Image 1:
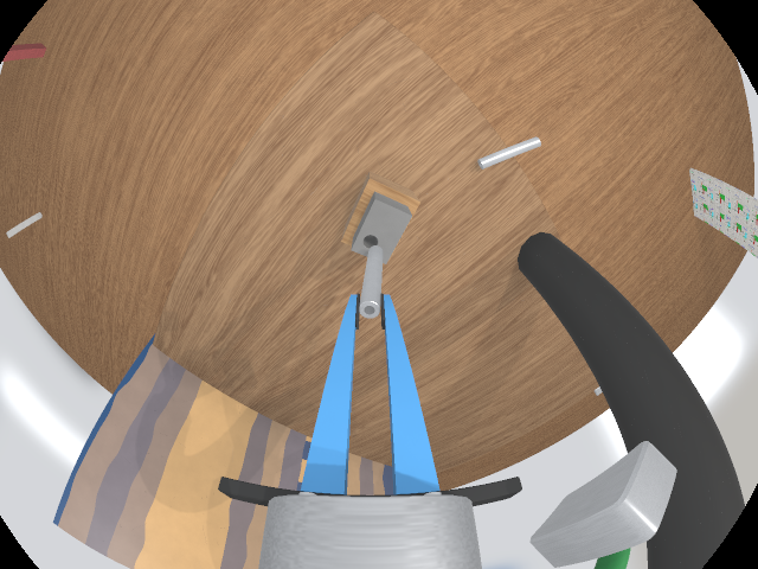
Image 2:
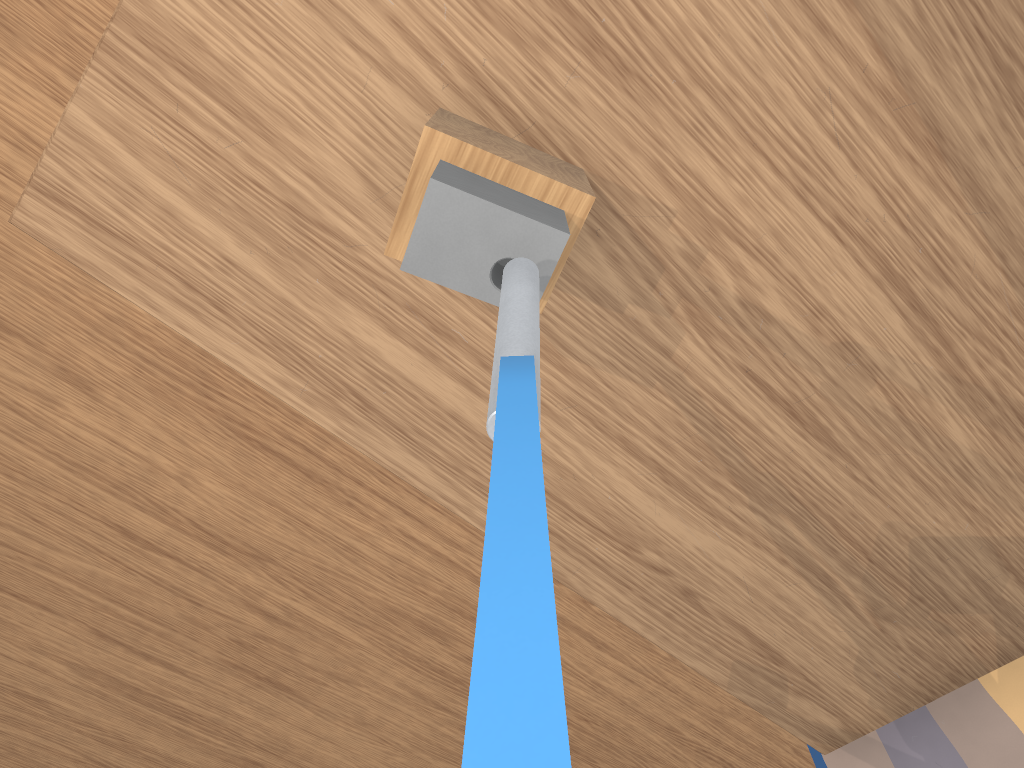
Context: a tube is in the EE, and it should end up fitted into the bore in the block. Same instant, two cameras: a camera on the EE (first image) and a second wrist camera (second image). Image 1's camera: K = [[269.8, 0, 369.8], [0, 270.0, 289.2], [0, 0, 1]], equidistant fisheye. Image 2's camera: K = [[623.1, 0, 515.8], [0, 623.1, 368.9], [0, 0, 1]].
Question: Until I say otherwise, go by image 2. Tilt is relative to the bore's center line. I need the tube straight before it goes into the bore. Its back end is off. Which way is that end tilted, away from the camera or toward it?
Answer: Away from the camera.
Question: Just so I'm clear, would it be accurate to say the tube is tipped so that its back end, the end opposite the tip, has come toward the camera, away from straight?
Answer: No
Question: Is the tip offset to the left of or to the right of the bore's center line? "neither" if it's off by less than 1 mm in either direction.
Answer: Right
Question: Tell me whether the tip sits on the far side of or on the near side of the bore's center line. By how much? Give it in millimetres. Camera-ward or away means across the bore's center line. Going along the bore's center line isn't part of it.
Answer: 4.9 mm to the near side
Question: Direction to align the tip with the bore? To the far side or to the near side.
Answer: Far side
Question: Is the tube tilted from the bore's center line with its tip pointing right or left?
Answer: Right
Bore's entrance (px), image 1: (370, 242)
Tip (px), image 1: (375, 252)
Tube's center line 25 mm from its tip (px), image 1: (374, 264)
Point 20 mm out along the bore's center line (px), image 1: (370, 251)
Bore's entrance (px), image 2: (508, 275)
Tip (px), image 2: (521, 274)
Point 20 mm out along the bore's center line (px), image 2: (508, 296)
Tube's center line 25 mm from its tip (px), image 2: (519, 306)
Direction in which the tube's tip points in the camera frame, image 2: [0.03, -0.54, 0.84]
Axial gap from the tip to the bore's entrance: 11.6 mm
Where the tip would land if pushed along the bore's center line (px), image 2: (520, 263)
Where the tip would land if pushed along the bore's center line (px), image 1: (375, 246)
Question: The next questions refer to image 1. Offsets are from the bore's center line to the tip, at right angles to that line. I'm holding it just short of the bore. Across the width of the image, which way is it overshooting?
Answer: To the right.
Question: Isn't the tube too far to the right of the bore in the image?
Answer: Yes
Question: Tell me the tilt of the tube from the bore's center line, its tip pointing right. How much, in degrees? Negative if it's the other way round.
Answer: 3
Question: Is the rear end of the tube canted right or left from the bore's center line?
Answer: Left
